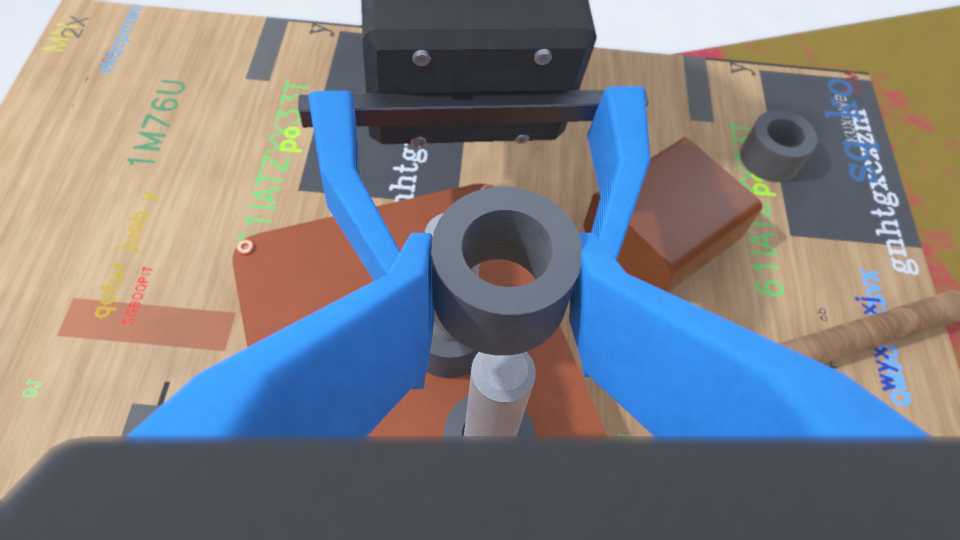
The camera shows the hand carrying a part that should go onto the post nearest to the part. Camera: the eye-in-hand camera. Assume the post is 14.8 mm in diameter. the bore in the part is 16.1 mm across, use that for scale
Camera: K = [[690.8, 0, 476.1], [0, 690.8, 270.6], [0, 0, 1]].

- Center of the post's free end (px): (504, 367)
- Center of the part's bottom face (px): (499, 294)
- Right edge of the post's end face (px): (527, 372)
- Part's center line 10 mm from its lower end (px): (503, 268)
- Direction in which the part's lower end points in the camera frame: [-0.05, 0.51, 0.86]
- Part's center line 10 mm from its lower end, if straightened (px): (504, 268)
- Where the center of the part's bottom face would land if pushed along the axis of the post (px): (490, 350)
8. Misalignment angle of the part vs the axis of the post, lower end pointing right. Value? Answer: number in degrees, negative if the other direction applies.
+0.1
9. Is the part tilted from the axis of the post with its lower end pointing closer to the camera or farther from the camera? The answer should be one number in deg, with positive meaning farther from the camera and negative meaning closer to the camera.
+0.3
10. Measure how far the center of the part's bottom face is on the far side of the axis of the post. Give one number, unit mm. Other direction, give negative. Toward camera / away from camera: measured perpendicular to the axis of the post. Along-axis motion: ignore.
+4
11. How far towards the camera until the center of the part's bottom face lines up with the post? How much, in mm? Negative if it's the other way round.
+4
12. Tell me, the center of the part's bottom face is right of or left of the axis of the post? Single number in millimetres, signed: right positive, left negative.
-4
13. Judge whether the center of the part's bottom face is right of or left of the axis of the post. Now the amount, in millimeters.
4 mm left
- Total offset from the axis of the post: 5 mm
